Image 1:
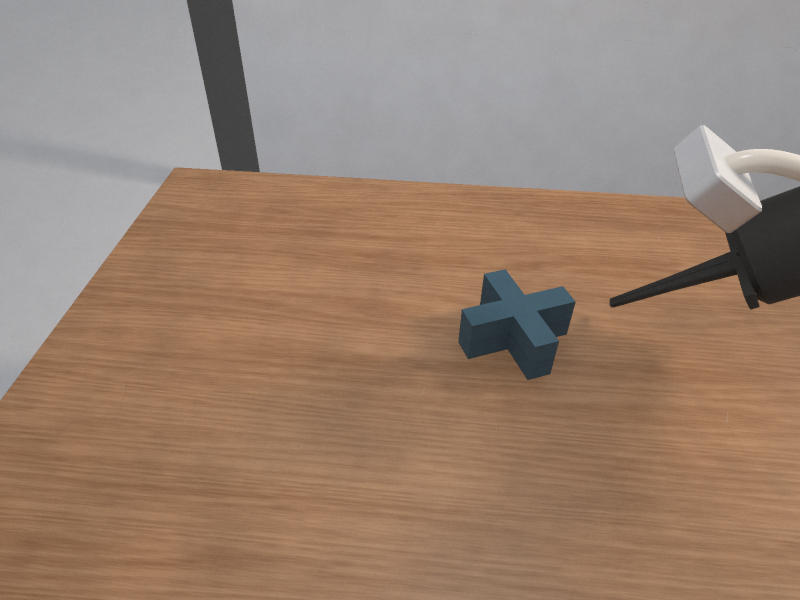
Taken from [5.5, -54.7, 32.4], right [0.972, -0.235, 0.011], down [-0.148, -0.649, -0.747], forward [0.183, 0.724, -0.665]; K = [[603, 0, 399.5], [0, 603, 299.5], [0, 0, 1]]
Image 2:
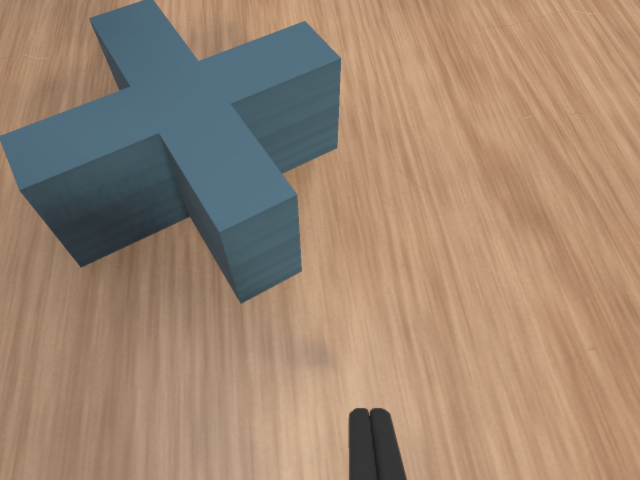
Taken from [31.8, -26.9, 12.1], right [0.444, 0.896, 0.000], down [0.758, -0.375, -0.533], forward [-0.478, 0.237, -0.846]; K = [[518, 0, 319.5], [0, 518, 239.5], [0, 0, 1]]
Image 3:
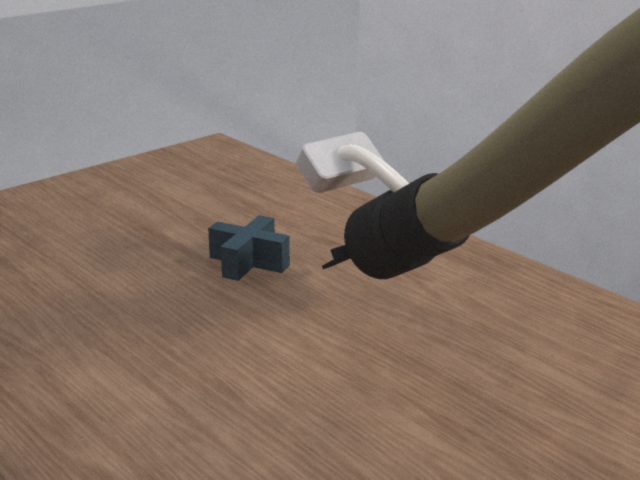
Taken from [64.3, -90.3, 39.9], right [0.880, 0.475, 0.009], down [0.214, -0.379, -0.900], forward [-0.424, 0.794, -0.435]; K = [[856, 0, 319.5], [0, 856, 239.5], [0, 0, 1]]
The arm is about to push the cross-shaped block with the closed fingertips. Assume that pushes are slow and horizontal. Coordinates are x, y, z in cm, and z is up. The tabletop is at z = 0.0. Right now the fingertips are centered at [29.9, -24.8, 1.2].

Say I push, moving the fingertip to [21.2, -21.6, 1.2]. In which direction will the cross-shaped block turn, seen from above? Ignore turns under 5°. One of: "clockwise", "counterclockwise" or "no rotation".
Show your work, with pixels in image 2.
The push goes from [369, 414] to [319, 100].
In image 2, it goes mostly up.
The center of mass is at [194, 143]. Projected to the push's height, it's at [197, 156].
The push's line passes right of the center of mass.
Pushing up, right of the center of mass, turns it counterclockwise.
Answer: counterclockwise
